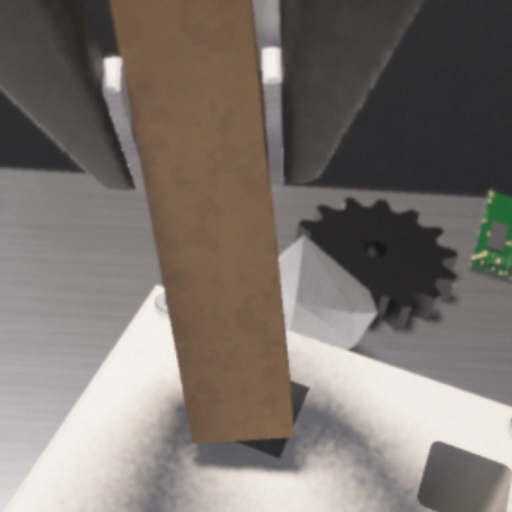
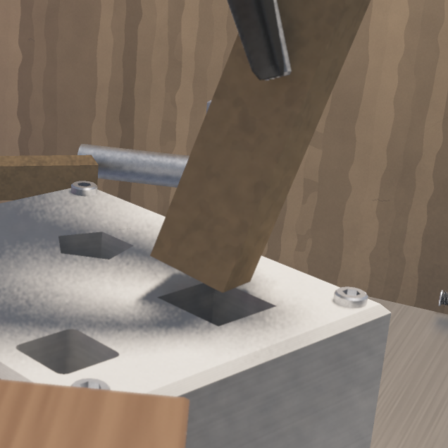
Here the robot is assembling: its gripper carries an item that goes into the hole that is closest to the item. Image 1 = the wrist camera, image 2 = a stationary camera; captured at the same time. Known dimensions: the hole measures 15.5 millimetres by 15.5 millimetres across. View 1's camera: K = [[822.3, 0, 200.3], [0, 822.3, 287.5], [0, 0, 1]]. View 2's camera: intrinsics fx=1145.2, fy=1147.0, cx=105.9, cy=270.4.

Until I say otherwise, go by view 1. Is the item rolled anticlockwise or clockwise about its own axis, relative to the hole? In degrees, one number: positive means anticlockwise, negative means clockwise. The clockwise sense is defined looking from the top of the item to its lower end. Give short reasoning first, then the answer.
Across its lower end, its midline runs from (195, 410) to (292, 404)
Matched to the hole, that would run from (199, 399) to (289, 415)
So it's rolled about 21° anticlockwise
So: 21

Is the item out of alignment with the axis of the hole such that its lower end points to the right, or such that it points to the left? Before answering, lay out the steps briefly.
Lower end at (243, 407)
50 mm back along its center line: (199, 94)
If it were straight, that would be at (284, 137)
The difference has a component of 95.1 px to the left
At about 8.45 px/mm, that's 95.1 / 8.45 = 11.3 mm
Its top leans asin(11.3 / 50) = 13° that way, so its lower end points to the right
So: Right

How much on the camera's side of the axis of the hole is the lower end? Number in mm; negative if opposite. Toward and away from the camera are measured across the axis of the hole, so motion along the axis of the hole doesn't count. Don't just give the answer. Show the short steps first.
View 1: lower end at (243, 407), hole at (250, 405)
View 2: lower end at (201, 269), hole at (216, 301)
Let g be the gap along the axis, d the offset away from view 1's camera, and s the offset to the right in view 1
s ≈ -1.1 mm
In view 1 it looks -0.6 mm out along the axis: 0.61 g + 0.79 d + 0.01 s = -0.6
In view 2 it looks 5.7 mm out along the axis: 0.92 g - 0.18 d - 0.35 s = 5.7
Solving: g = 4.9 mm, d = -4.5 mm
So: 4.5

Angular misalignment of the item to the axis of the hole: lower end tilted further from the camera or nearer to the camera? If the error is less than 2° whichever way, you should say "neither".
Nearer

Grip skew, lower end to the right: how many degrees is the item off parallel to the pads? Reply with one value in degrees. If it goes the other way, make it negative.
3
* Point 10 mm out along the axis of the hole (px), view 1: (257, 365)
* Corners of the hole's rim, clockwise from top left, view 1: (224, 356), (310, 387), (279, 458), (188, 423)
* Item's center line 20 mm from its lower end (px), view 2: (242, 168)
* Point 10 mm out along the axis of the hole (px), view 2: (221, 250)
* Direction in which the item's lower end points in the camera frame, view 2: [-0.35, 0.89, 0.29]
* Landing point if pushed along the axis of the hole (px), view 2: (198, 293)
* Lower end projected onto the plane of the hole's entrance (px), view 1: (240, 425)

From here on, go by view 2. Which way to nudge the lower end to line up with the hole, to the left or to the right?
Right

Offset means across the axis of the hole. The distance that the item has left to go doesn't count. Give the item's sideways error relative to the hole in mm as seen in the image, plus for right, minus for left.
-3.4 mm

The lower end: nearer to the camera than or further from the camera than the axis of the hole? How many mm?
3.1 mm further

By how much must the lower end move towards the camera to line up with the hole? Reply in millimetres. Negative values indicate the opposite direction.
3.1
